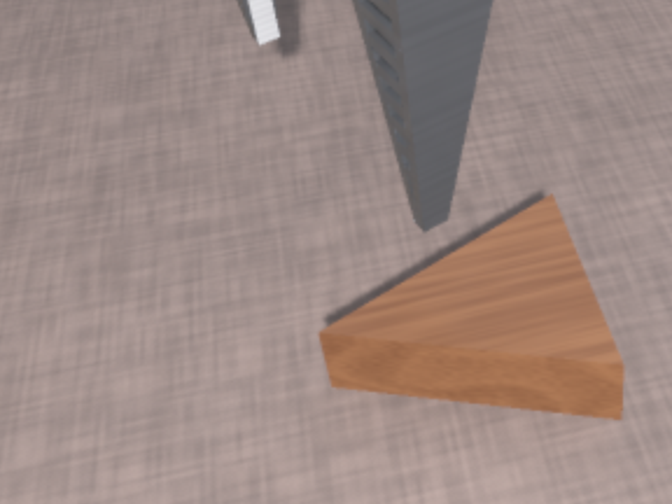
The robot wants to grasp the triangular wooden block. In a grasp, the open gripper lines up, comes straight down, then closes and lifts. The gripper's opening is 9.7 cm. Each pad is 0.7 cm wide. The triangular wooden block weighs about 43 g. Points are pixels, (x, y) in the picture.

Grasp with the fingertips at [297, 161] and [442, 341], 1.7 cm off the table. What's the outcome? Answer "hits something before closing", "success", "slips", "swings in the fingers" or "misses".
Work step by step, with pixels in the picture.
Way in: a finger hits the triangular wooden block at [430, 328].
Answer: hits something before closing
